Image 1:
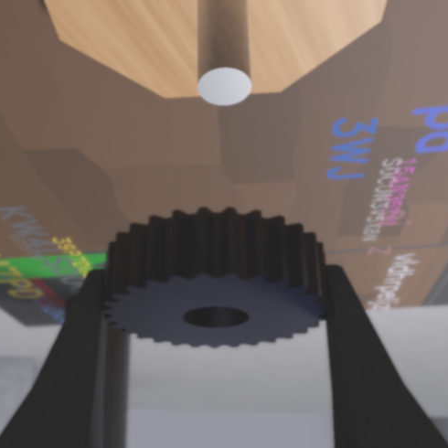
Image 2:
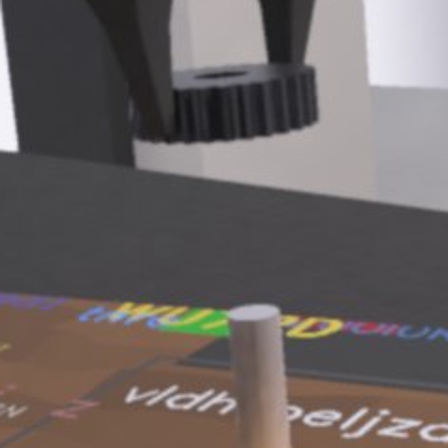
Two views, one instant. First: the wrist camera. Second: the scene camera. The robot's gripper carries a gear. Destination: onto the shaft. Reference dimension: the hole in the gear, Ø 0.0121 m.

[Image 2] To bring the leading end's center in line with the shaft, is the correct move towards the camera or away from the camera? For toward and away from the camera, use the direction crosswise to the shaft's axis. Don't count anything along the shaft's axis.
Away
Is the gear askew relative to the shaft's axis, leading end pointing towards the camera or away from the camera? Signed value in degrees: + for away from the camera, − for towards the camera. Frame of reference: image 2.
0
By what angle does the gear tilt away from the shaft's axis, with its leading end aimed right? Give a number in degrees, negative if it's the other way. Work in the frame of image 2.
0
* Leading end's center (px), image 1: [215, 260]
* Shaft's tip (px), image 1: [224, 87]
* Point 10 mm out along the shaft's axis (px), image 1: [225, 124]
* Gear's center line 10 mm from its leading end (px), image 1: [215, 310]
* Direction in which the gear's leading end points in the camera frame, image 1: [0.00, -0.92, 0.39]
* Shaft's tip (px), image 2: [253, 312]
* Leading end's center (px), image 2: [225, 127]
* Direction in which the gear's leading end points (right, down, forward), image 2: [0.08, 0.97, 0.23]
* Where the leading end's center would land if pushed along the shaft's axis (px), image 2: [242, 315]
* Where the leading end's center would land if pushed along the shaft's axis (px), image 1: [212, 83]
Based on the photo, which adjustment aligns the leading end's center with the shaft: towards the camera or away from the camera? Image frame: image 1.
Away
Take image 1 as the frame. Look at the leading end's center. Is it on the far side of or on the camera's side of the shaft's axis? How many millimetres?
1.2 mm to the camera's side
